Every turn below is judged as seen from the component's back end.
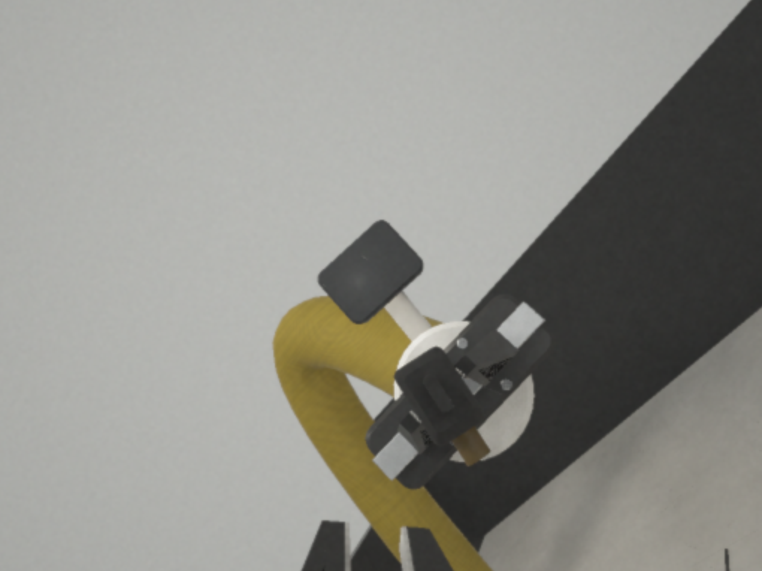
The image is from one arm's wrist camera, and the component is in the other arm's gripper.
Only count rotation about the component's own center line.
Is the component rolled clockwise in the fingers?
no

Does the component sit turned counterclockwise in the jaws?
yes
